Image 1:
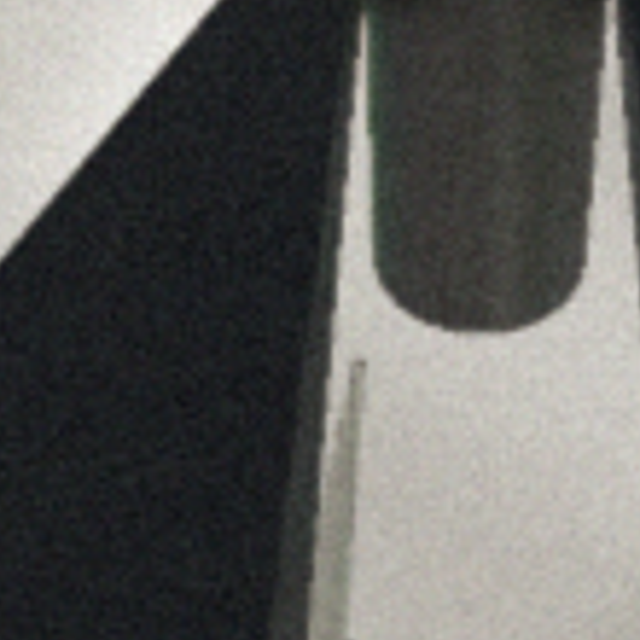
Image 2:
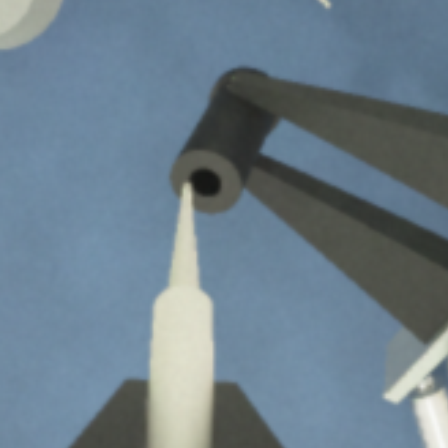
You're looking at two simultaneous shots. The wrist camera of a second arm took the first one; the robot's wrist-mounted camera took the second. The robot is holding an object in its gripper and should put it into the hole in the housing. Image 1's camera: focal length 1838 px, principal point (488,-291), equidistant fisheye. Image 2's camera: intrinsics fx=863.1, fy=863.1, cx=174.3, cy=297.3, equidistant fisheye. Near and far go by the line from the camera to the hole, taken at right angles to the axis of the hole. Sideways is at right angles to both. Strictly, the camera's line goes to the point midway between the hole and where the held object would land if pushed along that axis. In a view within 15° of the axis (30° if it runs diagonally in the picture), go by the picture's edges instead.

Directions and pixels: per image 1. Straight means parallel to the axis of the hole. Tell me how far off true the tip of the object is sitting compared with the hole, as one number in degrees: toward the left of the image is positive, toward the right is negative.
-8°
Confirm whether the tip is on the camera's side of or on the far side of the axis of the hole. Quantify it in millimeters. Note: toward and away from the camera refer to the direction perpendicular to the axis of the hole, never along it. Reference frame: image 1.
Far side, 4 mm
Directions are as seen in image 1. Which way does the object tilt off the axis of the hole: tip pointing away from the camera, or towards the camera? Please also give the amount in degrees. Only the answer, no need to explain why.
Away, 14°
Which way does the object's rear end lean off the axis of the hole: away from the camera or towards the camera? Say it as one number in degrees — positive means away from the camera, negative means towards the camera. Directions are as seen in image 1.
-14
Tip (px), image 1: (358,360)
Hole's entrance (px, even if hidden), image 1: (479,254)
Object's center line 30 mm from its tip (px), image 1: (325,588)
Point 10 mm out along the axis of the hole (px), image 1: (477,330)
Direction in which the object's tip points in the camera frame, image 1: [0.15, -0.95, -0.28]
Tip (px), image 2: (187,185)
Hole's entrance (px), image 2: (205,182)
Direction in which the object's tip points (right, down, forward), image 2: [0.03, -0.63, 0.77]
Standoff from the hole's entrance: 19 mm
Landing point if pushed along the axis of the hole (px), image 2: (210,143)
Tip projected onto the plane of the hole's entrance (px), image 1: (353,220)
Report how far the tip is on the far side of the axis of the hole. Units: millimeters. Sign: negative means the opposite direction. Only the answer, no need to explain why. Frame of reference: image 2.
-11
